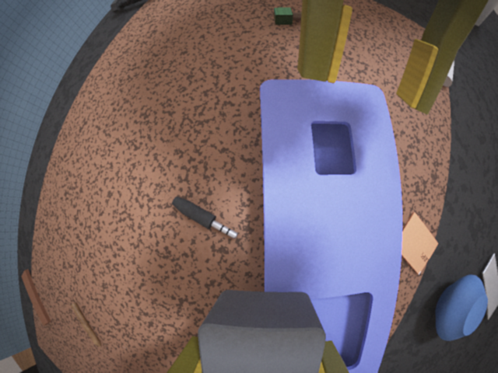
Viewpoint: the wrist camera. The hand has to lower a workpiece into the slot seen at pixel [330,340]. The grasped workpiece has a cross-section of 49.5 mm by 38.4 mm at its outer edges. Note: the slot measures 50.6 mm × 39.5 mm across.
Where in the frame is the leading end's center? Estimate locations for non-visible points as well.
(262, 337)
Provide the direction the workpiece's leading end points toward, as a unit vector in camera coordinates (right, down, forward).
[0.10, 0.12, 0.99]
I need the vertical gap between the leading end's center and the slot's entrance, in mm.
3 mm
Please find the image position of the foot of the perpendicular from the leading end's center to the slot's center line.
(332, 343)
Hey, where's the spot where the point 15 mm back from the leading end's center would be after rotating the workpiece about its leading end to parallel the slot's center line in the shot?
(261, 357)
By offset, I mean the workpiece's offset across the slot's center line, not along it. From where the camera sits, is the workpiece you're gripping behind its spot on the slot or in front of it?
In front
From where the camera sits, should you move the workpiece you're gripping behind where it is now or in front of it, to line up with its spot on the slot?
Behind
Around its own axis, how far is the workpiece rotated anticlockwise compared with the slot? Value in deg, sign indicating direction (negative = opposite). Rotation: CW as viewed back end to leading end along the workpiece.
-2
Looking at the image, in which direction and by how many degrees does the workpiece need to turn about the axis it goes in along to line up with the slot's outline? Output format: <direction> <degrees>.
counterclockwise 2
